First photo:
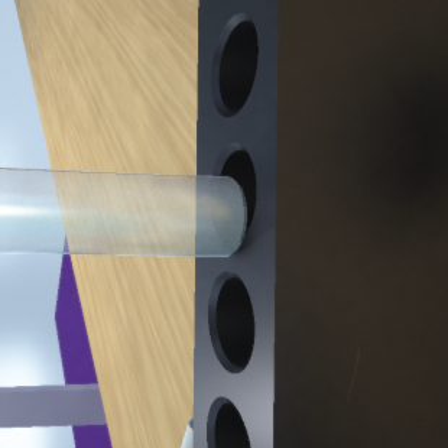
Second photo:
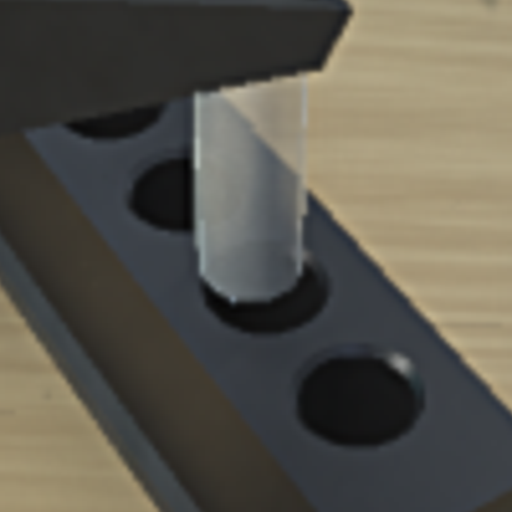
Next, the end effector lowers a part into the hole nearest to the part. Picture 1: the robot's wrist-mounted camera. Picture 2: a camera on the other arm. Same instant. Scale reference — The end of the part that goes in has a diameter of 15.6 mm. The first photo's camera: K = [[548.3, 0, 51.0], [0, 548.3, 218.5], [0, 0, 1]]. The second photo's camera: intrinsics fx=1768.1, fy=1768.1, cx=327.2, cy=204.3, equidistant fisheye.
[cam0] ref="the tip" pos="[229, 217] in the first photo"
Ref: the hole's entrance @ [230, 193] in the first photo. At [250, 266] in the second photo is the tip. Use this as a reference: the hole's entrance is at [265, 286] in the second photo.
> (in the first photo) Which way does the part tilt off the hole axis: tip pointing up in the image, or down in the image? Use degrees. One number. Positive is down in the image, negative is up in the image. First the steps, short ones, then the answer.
Tip at [229, 217]
30 mm back along its center line: [76, 212]
If it were straight, that would be at [76, 214]
The difference has a component of 2.1 px up in the image
At about 5.38 px/mm, that's 2.1 / 5.38 = 0.4 mm
Its back end leans asin(0.4 / 30) = 1° that way, so its tip points down in the image
Final answer: 1
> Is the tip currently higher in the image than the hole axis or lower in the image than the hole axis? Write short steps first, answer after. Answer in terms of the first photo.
Tip at [229, 217], hole at [230, 193]
Gap along the axis ≈ 0.2 mm
Pushed straight in, it lands at [230, 217]
Its miss has a component of 23.2 px down in the image
Scale that way ≈ 5.17 px/mm
Offset = 23.2 / 5.17 = 4.5 mm
Final answer: Lower
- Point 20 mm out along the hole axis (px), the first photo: [130, 191]
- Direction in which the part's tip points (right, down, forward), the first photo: [0.99, 0.03, 0.14]
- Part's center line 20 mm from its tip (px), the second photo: [250, 172]
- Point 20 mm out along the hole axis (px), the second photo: [265, 191]
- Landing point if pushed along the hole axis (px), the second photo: [250, 267]
